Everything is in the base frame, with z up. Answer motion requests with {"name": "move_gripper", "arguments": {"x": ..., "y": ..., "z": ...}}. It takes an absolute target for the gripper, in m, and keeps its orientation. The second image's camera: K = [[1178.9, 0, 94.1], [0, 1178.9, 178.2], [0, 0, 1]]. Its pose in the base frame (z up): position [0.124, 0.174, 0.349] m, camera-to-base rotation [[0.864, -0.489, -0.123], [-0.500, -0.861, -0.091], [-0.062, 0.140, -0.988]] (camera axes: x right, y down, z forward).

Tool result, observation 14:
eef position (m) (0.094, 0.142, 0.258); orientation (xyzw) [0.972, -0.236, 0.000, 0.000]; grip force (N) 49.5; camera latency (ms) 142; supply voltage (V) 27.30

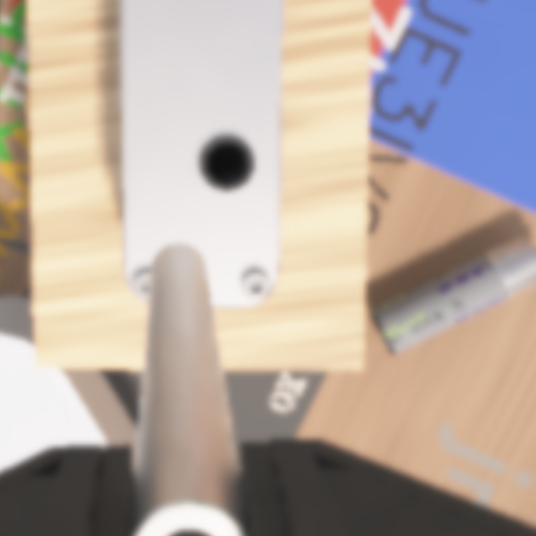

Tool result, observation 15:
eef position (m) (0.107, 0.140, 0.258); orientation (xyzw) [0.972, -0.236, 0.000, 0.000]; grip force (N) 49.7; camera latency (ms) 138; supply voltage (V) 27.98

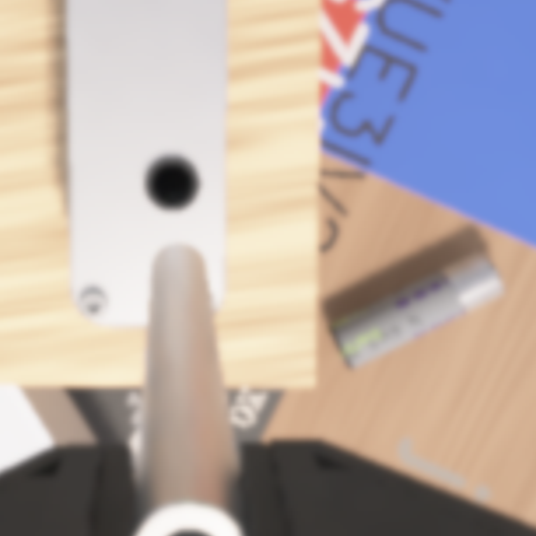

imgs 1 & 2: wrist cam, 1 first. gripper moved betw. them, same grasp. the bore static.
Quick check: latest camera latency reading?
138 ms

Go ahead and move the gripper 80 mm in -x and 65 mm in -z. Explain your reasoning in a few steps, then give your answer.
Now at (0.107, 0.140, 0.258)
Move by (-0.080, 0.000, -0.065)
x: 0.107 - 0.080 = 0.027
y: 0.140 + 0.000 = 0.140
z: 0.258 - 0.065 = 0.193
Answer: {"name": "move_gripper", "arguments": {"x": 0.027, "y": 0.140, "z": 0.193}}

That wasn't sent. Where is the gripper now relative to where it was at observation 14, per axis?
(0.013, -0.002, 0.000)

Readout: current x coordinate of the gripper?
0.107
